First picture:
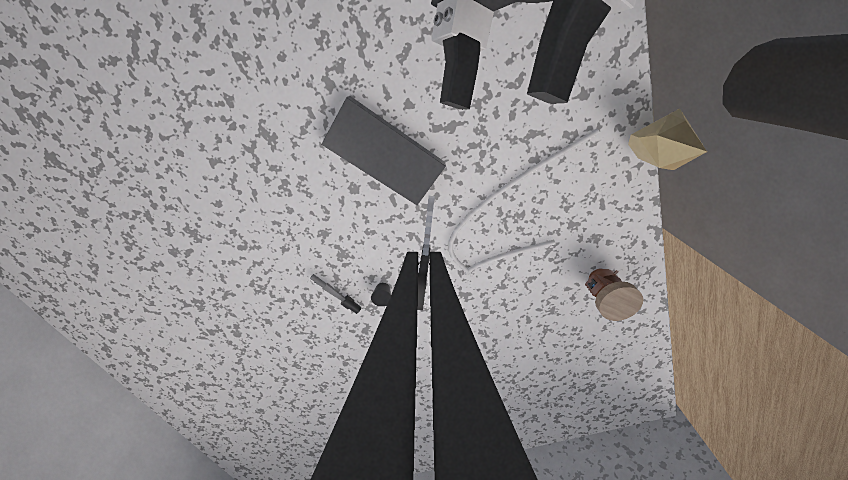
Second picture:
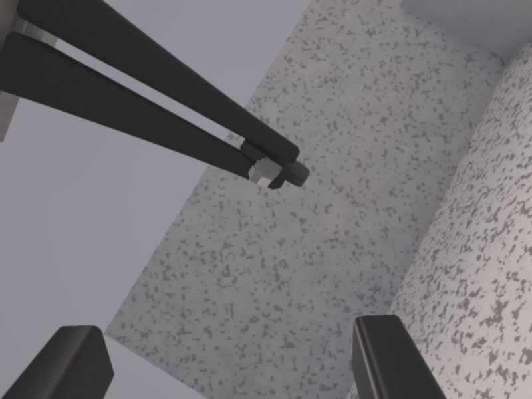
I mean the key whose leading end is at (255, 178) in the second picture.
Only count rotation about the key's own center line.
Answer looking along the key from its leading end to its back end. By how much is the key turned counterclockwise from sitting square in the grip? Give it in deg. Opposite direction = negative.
-4

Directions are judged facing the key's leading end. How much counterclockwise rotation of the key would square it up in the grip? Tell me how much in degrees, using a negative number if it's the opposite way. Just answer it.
4

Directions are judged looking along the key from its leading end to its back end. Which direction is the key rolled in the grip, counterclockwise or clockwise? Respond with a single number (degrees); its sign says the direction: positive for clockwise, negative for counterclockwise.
4

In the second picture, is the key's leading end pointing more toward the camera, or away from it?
toward
